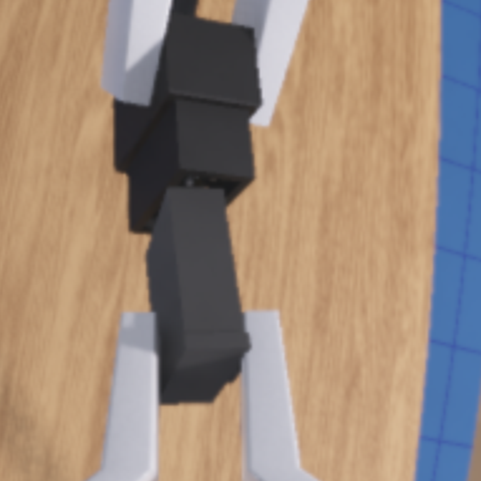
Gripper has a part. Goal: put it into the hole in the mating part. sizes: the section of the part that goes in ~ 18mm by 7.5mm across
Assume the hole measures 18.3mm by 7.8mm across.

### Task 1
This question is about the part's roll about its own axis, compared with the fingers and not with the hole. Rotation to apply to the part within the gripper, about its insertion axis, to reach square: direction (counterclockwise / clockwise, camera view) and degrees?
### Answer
counterclockwise, 13°
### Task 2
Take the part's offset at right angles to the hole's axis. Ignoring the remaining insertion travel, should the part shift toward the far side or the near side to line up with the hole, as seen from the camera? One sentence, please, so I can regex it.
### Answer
It should shift toward the near side.
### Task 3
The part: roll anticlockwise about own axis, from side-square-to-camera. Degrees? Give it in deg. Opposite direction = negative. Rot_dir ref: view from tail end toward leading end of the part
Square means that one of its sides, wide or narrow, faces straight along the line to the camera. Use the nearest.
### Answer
-15
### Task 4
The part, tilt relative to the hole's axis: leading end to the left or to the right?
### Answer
left
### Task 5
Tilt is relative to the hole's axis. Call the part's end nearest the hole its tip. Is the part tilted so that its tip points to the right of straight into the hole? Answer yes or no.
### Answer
no
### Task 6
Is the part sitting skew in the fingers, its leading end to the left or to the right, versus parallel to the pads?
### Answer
left
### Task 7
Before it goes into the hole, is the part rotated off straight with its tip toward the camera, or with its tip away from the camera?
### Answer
It's rotated with its tip away from the camera.
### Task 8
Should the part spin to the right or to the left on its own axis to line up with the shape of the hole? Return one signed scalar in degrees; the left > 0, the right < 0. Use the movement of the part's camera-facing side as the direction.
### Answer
-9
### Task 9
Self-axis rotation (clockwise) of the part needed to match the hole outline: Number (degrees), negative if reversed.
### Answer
9
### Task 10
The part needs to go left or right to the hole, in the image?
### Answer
Right
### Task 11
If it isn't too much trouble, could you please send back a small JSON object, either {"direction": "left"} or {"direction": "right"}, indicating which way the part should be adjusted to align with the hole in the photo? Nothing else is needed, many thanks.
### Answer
{"direction": "right"}
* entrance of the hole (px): [188, 207]
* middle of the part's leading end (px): [181, 221]
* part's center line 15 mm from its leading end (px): [193, 319]
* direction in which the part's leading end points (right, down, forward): [-0.08, -0.82, 0.56]
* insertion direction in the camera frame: [-0.03, -0.89, 0.46]
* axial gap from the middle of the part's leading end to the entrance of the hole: 1.4 mm
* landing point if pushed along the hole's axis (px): [181, 212]
